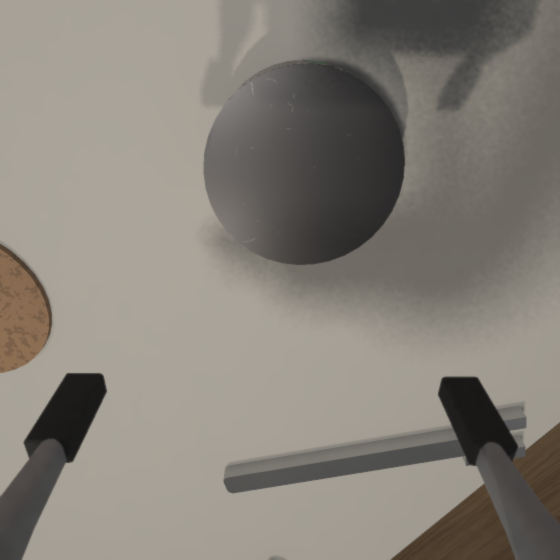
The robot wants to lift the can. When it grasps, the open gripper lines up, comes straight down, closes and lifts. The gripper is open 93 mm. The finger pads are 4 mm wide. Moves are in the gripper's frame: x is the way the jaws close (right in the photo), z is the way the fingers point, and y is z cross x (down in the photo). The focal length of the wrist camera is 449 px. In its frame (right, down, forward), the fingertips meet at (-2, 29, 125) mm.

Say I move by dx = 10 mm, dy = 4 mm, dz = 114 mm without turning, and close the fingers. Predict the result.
A finger catches its edge, and pushes it aside.

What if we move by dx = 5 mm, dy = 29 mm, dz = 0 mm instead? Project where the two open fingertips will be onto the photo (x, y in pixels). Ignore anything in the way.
(138, 454) and (438, 456)

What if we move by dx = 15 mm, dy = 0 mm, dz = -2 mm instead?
(159, 387) and (495, 390)

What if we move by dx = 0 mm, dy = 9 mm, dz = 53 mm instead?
(155, 309) and (392, 311)

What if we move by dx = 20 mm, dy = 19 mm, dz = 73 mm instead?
(214, 305) and (424, 307)

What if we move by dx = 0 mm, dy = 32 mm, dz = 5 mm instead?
(127, 448) and (415, 450)

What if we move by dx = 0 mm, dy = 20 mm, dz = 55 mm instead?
(159, 329) and (387, 332)

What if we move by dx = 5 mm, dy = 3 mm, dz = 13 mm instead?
(136, 361) and (438, 365)
